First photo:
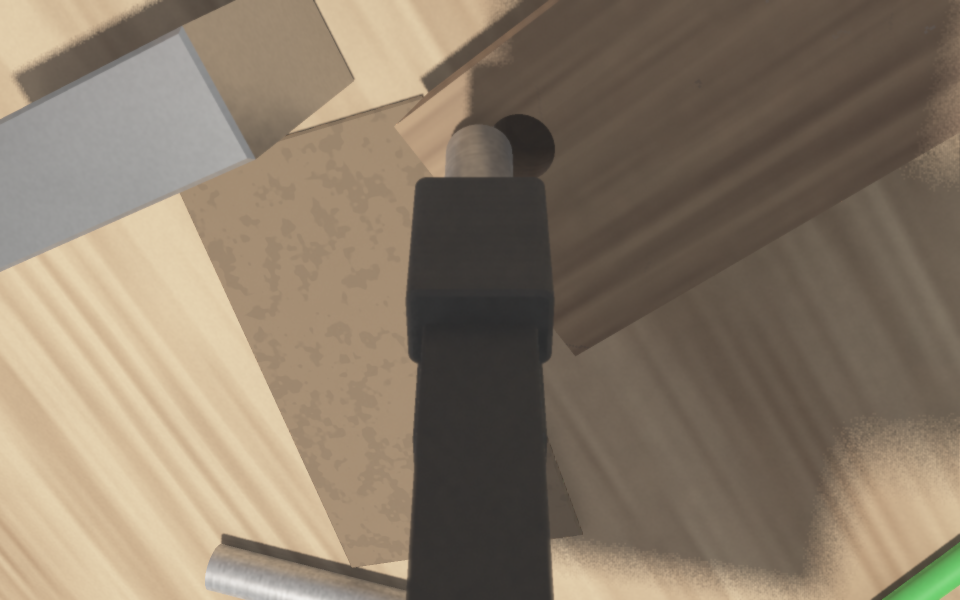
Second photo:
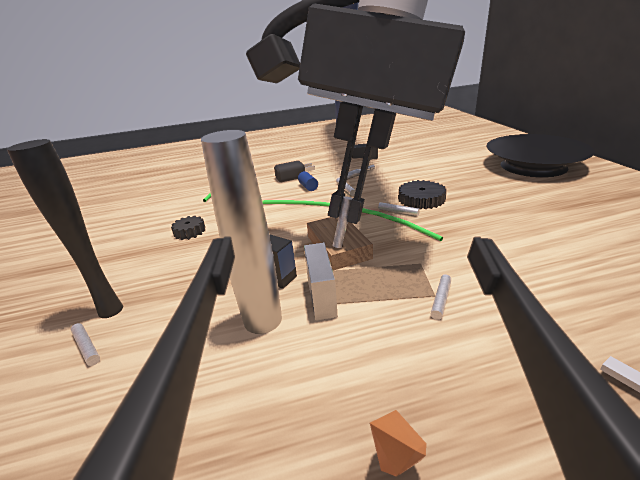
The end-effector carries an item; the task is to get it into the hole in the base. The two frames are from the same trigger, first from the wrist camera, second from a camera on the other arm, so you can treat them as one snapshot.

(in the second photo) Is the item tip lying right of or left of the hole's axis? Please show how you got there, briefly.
Tip at (337, 246), hole at (338, 245)
Gap along the axis ≈ 2.4 mm
Pushed straight in, it lands at (337, 248)
Its miss has a component of 1.3 px left
Scale that way ≈ 1.11 px/mm
Offset = 1.3 / 1.11 = 1.2 mm
So: left

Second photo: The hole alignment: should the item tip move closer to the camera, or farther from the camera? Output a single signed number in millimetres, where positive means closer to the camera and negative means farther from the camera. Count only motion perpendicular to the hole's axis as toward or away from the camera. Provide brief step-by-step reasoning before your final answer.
The second photo: tip at (337, 246), hole at (338, 245)
The first photo: tip at (479, 153), hole at (520, 147)
Let g be the gap along the axis, d the offset away from the second photo's camera, and s the offset to the right in the second photo
s ≈ -1.1 mm
In the second photo it looks -0.6 mm out along the axis: 0.85 g + 0.53 d = -0.6
In the first photo it looks 3.5 mm out along the axis: 0.37 g - 0.69 d + 0.62 s = 3.5
Solving: g = 2.3 mm, d = -4.8 mm
So: -4.8

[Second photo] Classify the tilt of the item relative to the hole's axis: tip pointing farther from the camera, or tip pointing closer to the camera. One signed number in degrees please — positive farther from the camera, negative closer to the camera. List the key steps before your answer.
Tip at (337, 246)
30 mm back along its center line: (344, 214)
If it were straight, that would be at (335, 216)
The difference has a component of 2.5 px farther from the camera
At about 0.54 px/mm, that's 2.5 / 0.54 = 4.6 mm
Its tail end leans asin(4.6 / 30) = 9° that way, so its tip points closer to the camera
So: -9

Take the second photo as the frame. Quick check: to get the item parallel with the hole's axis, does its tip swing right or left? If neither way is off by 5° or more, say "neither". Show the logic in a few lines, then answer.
Tip at (337, 246)
30 mm back along its center line: (344, 214)
If it were straight, that would be at (335, 216)
The difference has a component of 9.3 px right
At about 1.17 px/mm, that's 9.3 / 1.17 = 7.9 mm
Its tail end leans asin(7.9 / 30) = 15° that way, so its tip points left
So: right
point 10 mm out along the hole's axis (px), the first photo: (504, 173)
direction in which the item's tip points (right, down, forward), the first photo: [0.00, -0.62, 0.79]
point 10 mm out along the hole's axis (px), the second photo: (337, 235)
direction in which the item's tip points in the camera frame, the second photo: [-0.19, 0.91, 0.37]
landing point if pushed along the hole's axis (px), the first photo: (483, 148)
